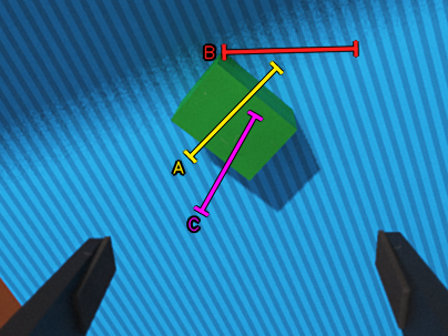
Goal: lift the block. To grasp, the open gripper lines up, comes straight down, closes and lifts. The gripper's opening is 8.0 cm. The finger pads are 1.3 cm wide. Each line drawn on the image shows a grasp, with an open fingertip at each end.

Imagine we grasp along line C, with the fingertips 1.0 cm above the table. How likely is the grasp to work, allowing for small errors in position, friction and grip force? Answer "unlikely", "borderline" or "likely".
unlikely
